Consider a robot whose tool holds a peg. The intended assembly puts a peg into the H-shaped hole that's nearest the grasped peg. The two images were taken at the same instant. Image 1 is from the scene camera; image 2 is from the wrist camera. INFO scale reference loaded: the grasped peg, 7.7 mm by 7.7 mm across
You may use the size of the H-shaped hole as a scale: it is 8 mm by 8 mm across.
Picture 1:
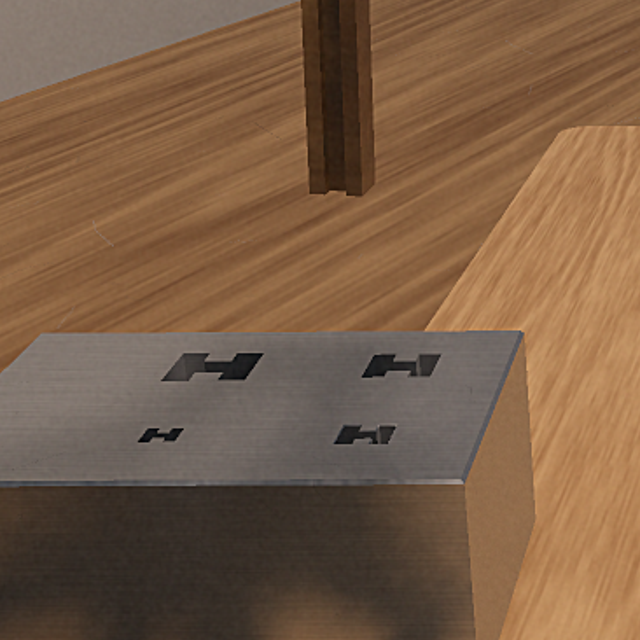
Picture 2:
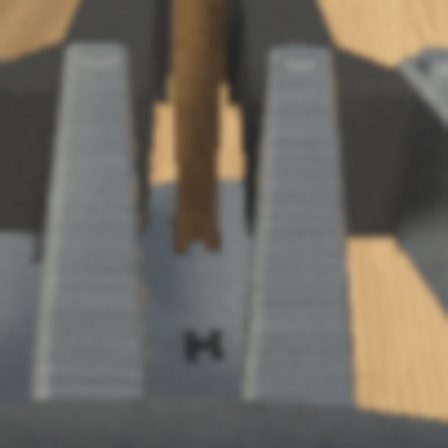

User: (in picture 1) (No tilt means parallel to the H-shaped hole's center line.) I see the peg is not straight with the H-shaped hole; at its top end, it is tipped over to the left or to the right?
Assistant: It is tipped to the right.
